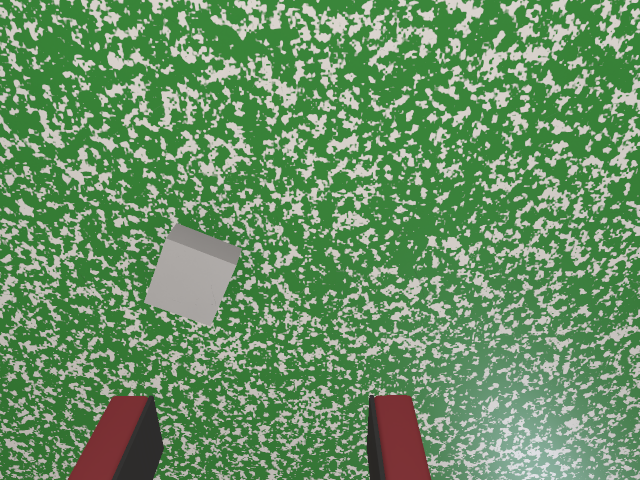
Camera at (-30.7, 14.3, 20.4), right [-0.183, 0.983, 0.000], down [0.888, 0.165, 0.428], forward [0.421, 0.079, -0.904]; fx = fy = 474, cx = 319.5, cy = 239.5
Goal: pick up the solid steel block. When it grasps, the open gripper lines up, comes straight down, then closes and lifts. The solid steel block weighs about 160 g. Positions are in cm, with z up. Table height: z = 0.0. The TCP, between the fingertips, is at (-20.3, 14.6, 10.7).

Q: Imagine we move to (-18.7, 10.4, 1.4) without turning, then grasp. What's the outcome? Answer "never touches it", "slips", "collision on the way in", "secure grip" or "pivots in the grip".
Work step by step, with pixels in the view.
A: Open fingertips: (126, 279) and (252, 279)
Their height above the table: 1.4 cm
Way in: clear.
The fingers overlap it by 0.3 cm from their tips.
Width at the pads: 4.3 cm
Once gripped, the pads press on it head-on.
Weight: about 160 g
Center of mass: (193, 275), 0.1 cm horizontally from the middle of where it's gripped
The pads can hold that.
Answer: secure grip

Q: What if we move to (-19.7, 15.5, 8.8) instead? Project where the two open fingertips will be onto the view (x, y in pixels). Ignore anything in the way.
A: (202, 395) and (382, 395)

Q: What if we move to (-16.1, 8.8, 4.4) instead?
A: (60, 363) and (196, 362)

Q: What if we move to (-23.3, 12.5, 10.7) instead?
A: (75, 324) and (309, 323)

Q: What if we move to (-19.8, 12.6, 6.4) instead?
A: (138, 334) and (299, 334)

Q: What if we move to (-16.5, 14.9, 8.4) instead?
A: (182, 453) and (345, 452)

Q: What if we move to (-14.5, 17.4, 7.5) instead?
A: (249, 478) and (396, 477)
